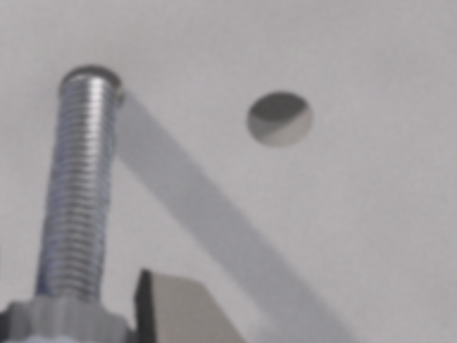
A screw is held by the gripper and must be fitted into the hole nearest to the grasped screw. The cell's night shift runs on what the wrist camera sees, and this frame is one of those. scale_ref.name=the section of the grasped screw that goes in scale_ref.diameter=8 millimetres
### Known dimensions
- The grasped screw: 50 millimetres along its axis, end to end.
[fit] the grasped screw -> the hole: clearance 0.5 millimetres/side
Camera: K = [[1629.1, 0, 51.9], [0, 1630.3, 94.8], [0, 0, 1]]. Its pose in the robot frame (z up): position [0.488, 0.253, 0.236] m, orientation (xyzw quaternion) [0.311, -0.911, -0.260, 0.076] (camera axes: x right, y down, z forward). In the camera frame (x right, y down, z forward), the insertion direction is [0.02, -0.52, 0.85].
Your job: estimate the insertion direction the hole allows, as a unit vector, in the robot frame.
[0.00, 0.00, -1.00]
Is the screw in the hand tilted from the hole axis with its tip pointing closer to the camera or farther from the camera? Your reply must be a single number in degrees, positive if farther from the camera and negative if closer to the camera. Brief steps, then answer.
Tip at (89, 96)
30 mm back along its center line: (71, 261)
If it were straight, that would be at (88, 231)
The difference has a component of 32.3 px farther from the camera
At about 6.87 px/mm, that's 32.3 / 6.87 = 4.7 mm
Its tail end leans asin(4.7 / 30) = 9° that way, so its tip points closer to the camera
So: -9
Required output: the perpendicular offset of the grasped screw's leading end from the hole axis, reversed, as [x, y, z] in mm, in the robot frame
[-0.6, 0.3, 0.0]
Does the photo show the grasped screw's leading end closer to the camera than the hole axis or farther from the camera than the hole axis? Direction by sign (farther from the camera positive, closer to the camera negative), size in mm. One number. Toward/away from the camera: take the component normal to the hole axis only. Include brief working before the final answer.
Tip at (89, 96), hole at (91, 93)
Gap along the axis ≈ 1.6 mm
Pushed straight in, it lands at (89, 90)
Its miss has a component of 3.7 px closer to the camera
Scale that way ≈ 6.43 px/mm
Offset = 3.7 / 6.43 = 0.6 mm
So: -0.6
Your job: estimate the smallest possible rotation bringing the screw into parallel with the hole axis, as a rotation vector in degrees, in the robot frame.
[9, 3, 0]
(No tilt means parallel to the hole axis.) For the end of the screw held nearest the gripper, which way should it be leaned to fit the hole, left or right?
right
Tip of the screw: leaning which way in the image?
Right
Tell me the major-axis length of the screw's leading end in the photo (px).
58
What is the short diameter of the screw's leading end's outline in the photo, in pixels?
44
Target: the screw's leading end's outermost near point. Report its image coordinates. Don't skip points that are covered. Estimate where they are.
(89, 74)
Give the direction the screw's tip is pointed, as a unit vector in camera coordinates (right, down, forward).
[0.09, -0.65, 0.76]
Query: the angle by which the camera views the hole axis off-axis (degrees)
31
